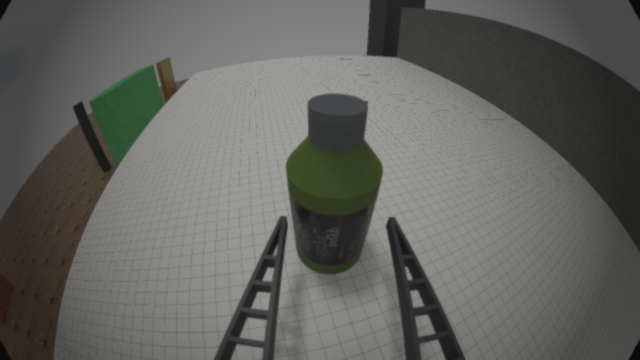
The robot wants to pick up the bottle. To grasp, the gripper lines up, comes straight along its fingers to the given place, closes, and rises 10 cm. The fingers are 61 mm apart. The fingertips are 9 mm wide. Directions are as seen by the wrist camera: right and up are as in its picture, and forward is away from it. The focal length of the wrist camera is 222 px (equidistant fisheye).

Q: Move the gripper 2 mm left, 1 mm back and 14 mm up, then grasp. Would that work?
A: Yes

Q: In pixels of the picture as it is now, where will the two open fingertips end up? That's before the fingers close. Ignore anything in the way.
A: (283, 197) and (384, 199)

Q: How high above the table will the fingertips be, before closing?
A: 60 mm

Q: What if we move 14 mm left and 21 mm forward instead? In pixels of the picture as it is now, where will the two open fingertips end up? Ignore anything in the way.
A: (272, 215) and (359, 216)

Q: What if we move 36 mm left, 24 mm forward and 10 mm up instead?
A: (243, 199) and (327, 201)

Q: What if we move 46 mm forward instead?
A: (295, 210) and (370, 211)
